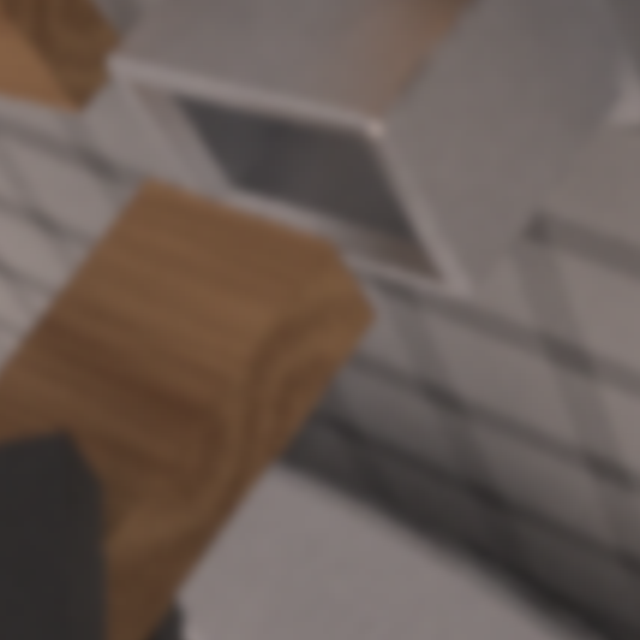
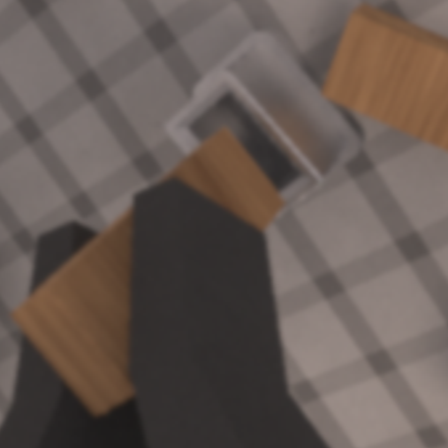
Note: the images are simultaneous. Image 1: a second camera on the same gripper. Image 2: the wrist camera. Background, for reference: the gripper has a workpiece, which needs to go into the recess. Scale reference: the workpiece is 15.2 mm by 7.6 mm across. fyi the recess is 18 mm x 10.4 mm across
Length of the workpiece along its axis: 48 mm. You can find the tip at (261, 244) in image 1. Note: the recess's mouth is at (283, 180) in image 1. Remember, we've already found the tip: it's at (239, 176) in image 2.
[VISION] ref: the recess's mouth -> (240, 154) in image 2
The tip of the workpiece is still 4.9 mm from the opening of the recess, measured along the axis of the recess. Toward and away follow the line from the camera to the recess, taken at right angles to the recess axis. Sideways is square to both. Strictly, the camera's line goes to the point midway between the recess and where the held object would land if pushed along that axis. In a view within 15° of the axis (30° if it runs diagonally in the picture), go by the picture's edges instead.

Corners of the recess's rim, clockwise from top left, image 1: (149, 98), (356, 150), (422, 265), (220, 205)
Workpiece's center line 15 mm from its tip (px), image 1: (117, 436)
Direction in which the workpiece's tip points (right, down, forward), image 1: [0.57, -0.78, 0.25]
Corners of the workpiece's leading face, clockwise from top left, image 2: (193, 150), (225, 125), (286, 202), (252, 224)
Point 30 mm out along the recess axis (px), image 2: (159, 237)
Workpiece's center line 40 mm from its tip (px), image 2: (109, 313)
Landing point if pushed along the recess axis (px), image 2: (250, 164)
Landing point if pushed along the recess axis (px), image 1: (308, 186)
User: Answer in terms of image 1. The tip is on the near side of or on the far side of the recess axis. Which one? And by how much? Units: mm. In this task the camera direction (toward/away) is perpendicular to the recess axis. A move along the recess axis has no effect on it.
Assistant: Near side, 2 mm
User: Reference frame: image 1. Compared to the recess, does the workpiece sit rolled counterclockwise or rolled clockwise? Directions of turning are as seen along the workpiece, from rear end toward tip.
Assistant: Clockwise
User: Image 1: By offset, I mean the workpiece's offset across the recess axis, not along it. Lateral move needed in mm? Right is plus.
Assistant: -1 mm
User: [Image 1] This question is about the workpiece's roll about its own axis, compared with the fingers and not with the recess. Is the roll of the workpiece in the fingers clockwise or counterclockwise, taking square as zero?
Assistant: Counterclockwise
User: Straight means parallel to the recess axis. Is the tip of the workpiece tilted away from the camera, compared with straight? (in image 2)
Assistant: No
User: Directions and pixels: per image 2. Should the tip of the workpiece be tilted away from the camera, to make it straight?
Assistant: Yes
